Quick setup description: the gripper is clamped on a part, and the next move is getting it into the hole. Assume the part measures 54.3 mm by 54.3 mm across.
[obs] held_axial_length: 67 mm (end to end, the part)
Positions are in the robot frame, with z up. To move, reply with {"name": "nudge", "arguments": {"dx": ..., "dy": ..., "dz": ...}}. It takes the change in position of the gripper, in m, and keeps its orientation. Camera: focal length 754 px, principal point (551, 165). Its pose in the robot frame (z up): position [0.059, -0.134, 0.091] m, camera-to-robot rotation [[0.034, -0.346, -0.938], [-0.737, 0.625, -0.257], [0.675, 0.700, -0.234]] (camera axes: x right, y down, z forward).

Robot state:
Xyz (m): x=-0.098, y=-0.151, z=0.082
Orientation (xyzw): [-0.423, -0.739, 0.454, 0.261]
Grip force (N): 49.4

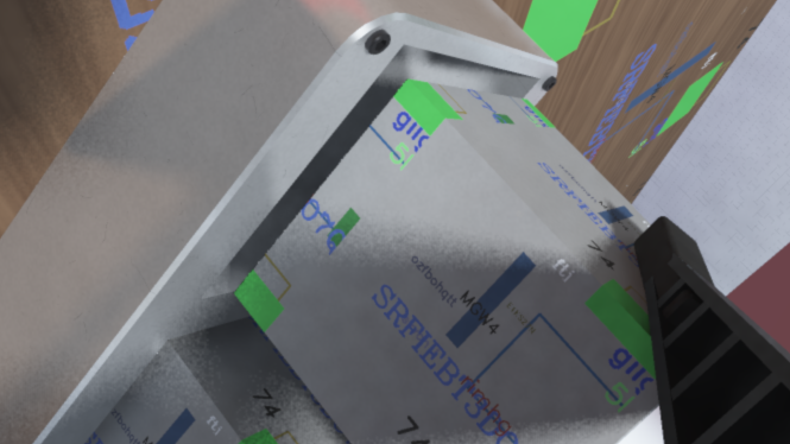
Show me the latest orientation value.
[-0.423, -0.739, 0.454, 0.261]

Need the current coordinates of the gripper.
x=-0.098, y=-0.151, z=0.082
